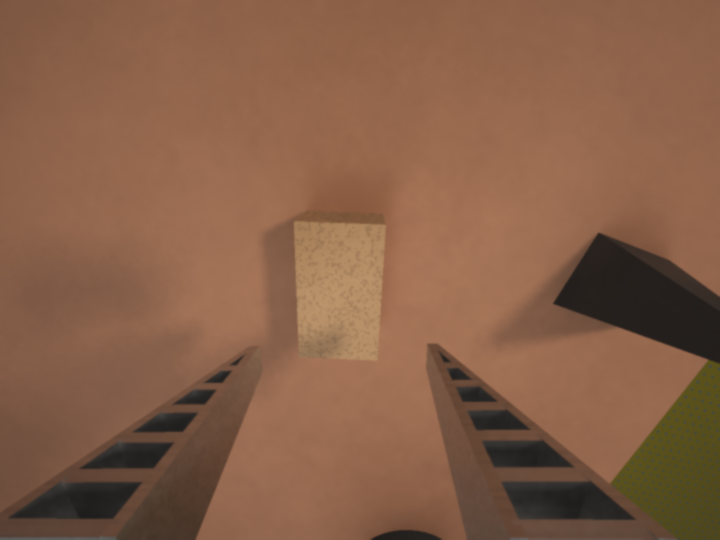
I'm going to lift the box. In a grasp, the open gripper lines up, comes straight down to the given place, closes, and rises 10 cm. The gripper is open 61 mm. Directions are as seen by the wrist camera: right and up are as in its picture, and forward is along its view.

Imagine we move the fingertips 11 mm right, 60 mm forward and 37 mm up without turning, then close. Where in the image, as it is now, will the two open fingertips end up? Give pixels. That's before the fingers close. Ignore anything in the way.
(315, 262) and (423, 259)

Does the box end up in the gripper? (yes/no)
no

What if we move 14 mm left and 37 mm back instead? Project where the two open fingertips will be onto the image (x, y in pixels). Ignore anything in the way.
(158, 400) and (401, 398)

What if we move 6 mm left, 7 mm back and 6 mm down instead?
(238, 381) and (414, 379)

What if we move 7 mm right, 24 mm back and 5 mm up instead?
(259, 366) and (468, 363)

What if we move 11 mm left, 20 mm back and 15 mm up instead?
(203, 329) and (402, 326)

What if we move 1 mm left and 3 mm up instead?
(258, 350) and (423, 347)

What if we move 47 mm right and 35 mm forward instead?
(380, 337) and (507, 335)

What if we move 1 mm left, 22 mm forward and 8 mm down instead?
(274, 361) and (412, 359)
